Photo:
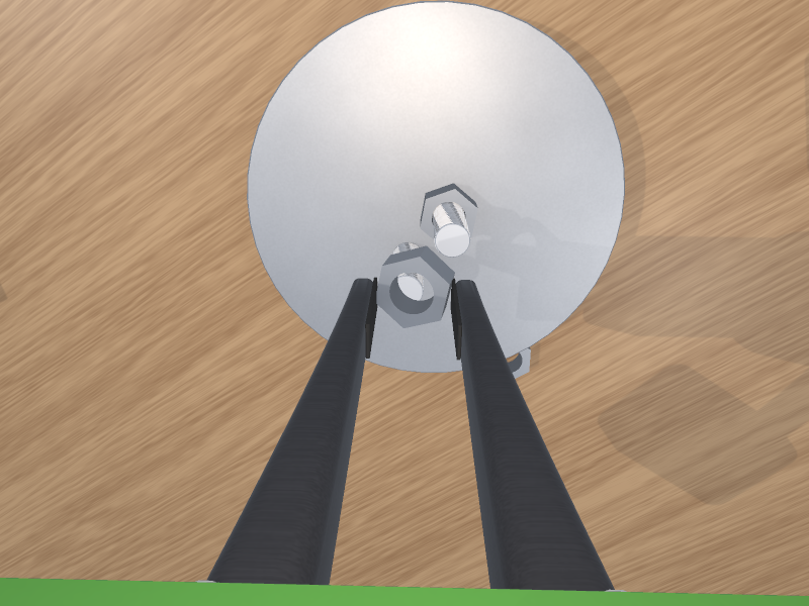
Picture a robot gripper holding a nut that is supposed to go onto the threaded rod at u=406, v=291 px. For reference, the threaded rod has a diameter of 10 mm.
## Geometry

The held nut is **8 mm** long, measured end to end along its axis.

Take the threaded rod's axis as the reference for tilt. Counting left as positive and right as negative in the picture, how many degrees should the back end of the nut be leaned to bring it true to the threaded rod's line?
-11°

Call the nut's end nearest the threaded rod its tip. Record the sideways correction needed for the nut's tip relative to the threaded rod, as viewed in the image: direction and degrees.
Left, 11°

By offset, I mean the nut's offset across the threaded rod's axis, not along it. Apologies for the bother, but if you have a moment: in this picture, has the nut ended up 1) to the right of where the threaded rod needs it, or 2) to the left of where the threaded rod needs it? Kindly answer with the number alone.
1

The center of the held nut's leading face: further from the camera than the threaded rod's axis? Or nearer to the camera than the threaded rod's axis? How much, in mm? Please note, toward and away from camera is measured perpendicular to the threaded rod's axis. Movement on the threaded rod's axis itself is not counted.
Nearer, 11 mm

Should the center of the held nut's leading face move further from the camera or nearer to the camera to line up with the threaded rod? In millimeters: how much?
Further, 11 mm
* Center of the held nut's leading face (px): (418, 280)
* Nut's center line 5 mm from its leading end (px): (414, 288)
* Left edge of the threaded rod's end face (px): (388, 291)
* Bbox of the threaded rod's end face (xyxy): [389, 275, 423, 307]
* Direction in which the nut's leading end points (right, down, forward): [0.22, -0.38, 0.90]
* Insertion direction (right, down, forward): [0.02, -0.39, 0.92]
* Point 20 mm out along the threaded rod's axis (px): (404, 321)
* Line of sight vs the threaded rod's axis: 22 degrees
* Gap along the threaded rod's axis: 21 mm
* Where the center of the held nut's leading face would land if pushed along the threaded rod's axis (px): (418, 253)
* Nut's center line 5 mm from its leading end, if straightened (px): (418, 288)
